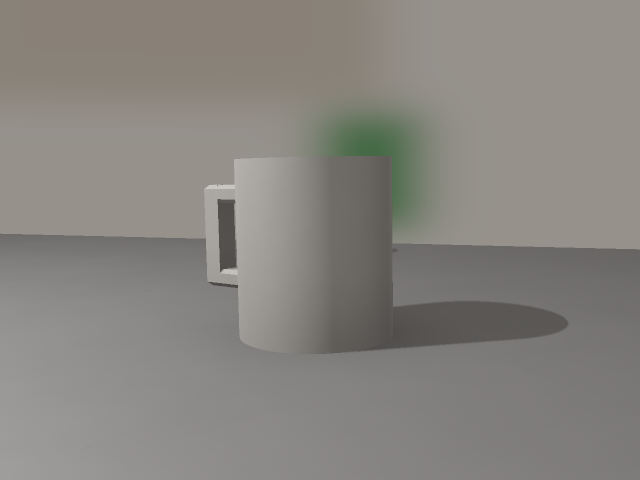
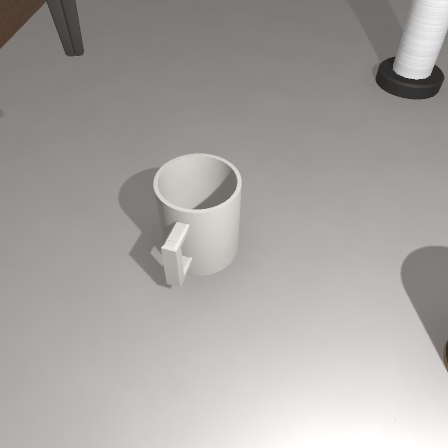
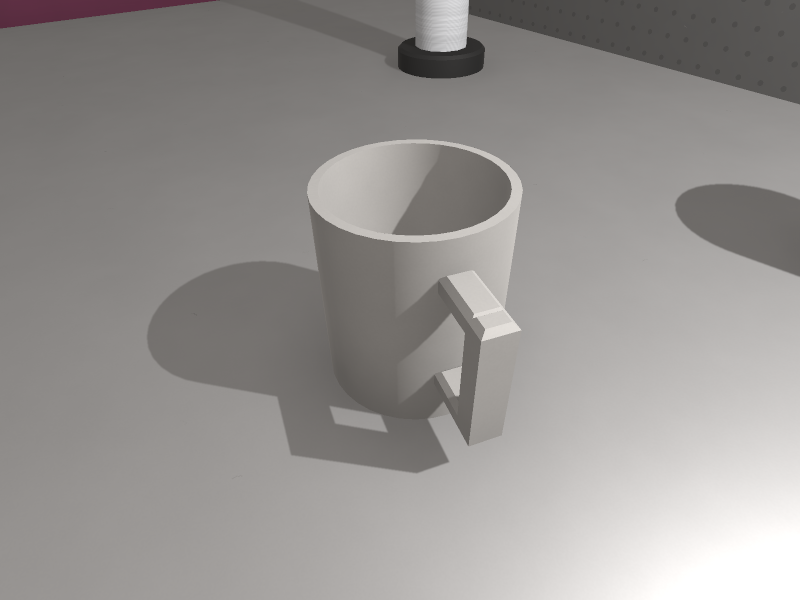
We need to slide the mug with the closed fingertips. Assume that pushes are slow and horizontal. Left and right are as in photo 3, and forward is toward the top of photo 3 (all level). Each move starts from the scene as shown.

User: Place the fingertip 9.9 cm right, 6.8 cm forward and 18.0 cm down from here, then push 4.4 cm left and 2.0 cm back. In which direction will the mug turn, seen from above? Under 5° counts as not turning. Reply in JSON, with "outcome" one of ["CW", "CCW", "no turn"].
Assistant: {"outcome": "no turn"}

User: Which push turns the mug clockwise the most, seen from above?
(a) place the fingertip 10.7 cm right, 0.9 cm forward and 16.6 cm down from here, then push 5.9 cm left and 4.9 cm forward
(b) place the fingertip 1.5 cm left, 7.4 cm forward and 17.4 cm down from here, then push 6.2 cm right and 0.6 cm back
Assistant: (b)

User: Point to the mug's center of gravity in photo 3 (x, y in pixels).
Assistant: (419, 299)

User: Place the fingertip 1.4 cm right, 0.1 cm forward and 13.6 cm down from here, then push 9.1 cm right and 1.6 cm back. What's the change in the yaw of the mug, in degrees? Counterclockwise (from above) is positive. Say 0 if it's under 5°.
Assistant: 16

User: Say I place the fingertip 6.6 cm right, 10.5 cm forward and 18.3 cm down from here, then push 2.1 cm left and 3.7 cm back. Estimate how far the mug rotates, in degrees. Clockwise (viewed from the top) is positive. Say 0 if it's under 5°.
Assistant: -14

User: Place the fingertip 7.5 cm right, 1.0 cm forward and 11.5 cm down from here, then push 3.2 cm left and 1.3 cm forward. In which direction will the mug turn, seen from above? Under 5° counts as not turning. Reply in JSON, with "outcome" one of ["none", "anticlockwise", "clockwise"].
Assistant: {"outcome": "clockwise"}
